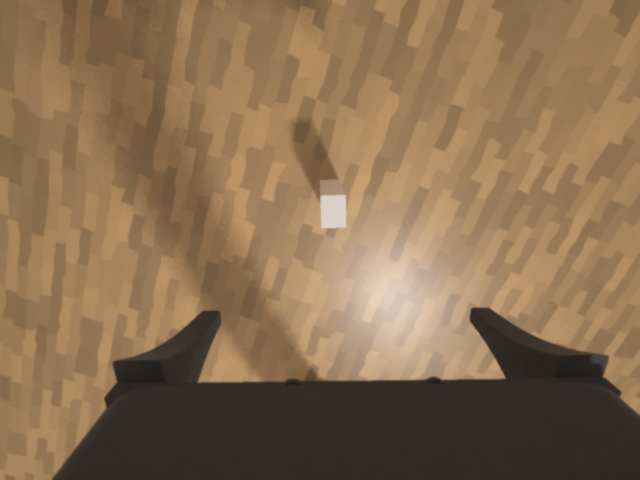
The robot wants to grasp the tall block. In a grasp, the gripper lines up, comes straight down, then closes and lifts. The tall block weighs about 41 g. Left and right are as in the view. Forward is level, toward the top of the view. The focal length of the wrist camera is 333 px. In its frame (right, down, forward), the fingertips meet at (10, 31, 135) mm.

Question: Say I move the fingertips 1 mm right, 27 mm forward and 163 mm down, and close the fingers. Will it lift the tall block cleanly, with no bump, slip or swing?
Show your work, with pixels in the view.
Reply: Open fingertips: (273, 187) and (392, 186)
Their height above the table: 62 mm
Way in: clear.
The fingers overlap it by 27 mm from their tips.
Width at the pads: 19 mm
Once gripped, the pads press on it head-on.
Weight: about 41 g
Center of mass: (331, 200), 13 mm horizontally from the middle of where it's gripped
The pads can hold that.
Answer: Yes.
